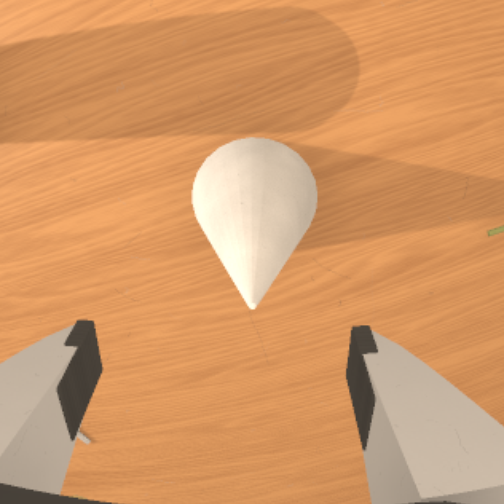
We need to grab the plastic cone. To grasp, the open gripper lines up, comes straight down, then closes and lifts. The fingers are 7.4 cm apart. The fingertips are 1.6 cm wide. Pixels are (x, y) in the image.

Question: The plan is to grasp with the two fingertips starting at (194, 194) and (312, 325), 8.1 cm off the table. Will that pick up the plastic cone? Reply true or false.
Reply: true
